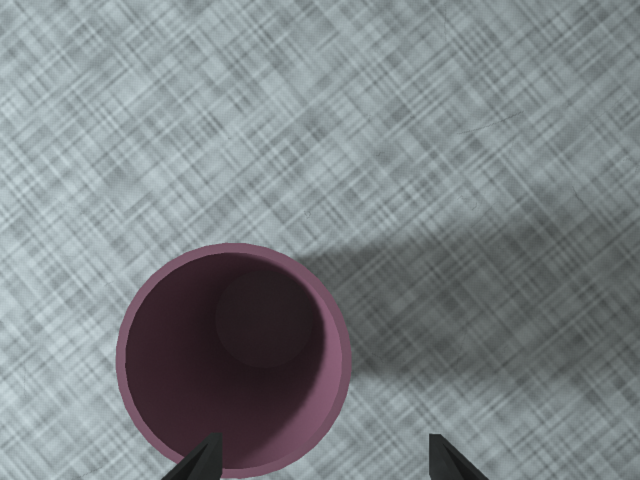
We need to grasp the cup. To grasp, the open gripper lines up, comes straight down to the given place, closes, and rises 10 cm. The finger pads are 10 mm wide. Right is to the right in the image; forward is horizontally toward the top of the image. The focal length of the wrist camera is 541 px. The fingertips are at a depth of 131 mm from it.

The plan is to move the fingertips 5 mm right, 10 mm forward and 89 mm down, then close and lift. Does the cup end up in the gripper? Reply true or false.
true
